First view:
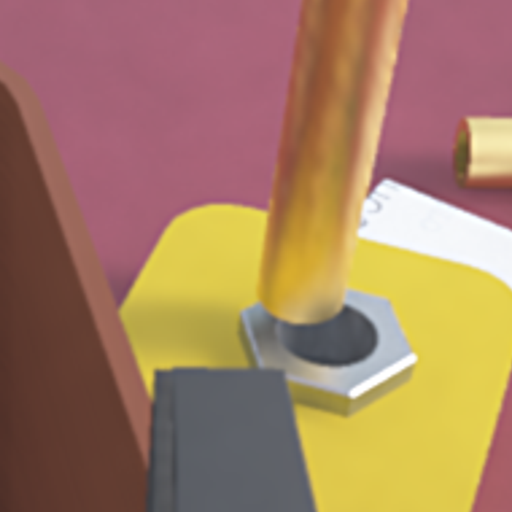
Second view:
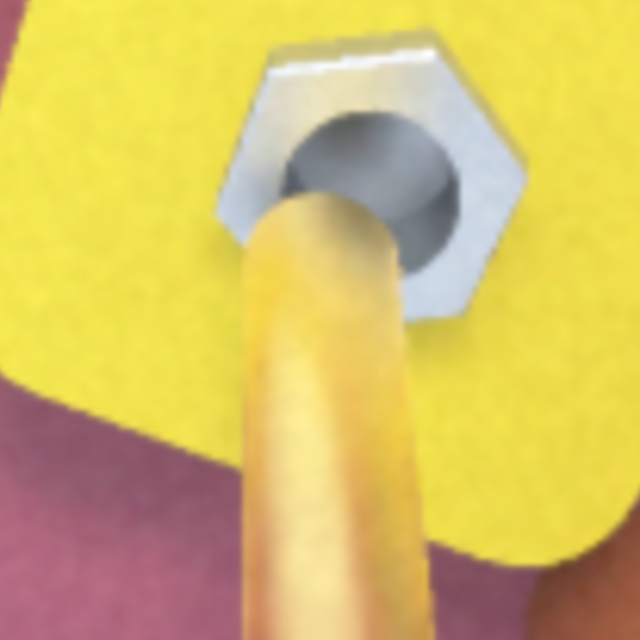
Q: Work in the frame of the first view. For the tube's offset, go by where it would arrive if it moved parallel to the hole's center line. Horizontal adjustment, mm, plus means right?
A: 4.9 mm
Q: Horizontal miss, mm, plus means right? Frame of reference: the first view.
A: -4.9 mm
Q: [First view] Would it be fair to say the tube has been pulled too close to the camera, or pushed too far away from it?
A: pushed
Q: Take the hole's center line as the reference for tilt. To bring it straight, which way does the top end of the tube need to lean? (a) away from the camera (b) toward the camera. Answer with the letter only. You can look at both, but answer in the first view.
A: a
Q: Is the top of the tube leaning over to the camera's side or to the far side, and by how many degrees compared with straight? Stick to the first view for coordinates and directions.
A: To the camera's side, 3 degrees.
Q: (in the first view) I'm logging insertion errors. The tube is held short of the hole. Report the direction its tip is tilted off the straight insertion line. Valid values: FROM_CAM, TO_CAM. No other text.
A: FROM_CAM
